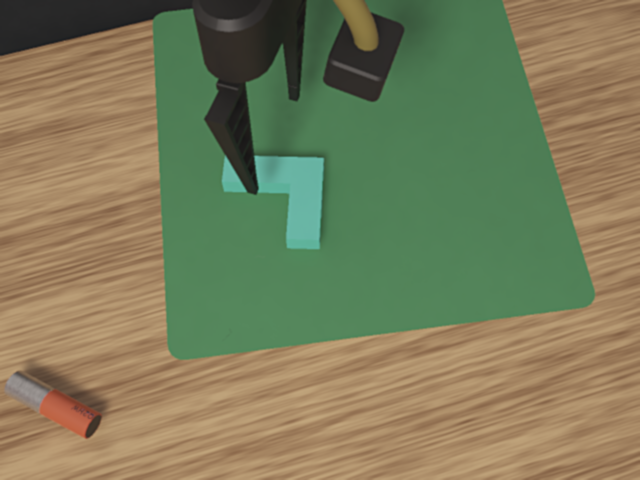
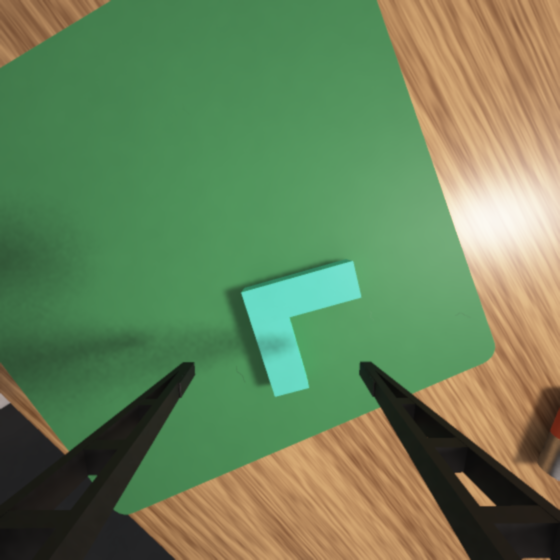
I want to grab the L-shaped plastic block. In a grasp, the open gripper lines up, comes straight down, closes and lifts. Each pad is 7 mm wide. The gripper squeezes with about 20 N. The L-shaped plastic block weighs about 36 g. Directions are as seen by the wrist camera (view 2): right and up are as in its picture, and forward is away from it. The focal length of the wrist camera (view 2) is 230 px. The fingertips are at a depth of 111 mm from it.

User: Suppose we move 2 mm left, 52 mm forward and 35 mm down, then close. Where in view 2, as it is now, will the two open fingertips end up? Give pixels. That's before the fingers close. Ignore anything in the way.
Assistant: [219, 389] and [330, 389]

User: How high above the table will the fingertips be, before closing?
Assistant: 6 mm

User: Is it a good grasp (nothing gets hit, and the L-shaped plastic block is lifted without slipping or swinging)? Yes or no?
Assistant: No

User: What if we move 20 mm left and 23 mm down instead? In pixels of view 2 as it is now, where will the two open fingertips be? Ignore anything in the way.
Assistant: [152, 415] and [317, 414]

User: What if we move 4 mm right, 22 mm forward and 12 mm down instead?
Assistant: [215, 374] and [352, 374]

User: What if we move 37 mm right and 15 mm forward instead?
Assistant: [272, 357] and [416, 357]

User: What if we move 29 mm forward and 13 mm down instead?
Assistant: [212, 371] and [342, 371]

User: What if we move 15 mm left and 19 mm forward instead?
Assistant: [180, 355] and [320, 354]

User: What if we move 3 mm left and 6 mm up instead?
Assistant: [188, 355] and [352, 355]
